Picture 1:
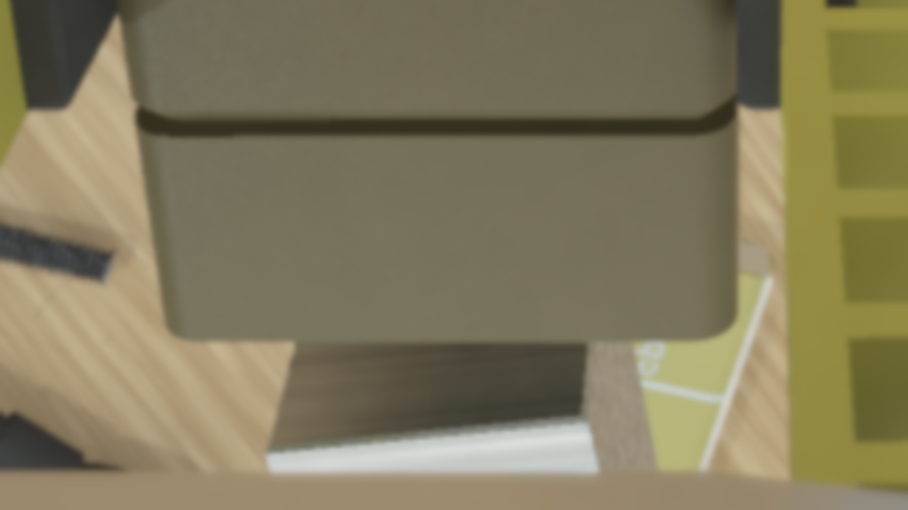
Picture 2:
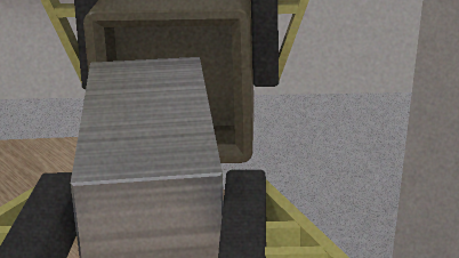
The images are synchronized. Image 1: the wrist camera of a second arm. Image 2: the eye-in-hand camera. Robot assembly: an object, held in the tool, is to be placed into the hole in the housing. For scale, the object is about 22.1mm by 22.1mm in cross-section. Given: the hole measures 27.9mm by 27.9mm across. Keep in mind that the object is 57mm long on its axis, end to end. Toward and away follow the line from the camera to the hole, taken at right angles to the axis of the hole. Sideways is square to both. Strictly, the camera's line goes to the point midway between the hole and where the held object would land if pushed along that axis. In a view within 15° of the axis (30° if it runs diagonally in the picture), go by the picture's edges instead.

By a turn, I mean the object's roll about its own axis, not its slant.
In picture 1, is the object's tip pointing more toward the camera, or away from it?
Toward
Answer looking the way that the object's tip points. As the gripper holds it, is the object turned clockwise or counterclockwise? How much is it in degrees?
0°
